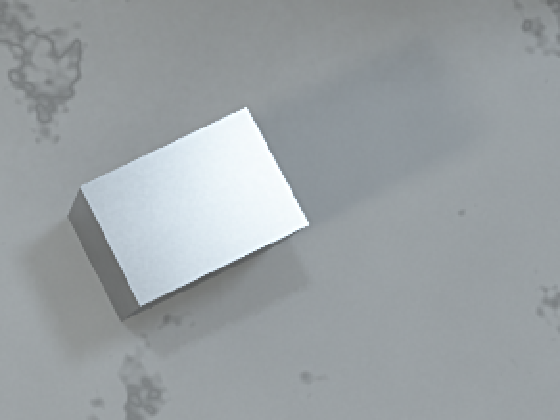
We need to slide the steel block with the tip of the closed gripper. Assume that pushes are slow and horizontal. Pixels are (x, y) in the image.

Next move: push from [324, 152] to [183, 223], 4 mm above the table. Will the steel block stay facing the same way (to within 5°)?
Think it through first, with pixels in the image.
In the image, it goes mostly left.
The center of mass is at [180, 220]. Projected to the push's height, it's at [171, 229].
The push's line passes through the center of mass.
Pushing left, through the center of mass, slides it with almost no turn.
Answer: Yes.
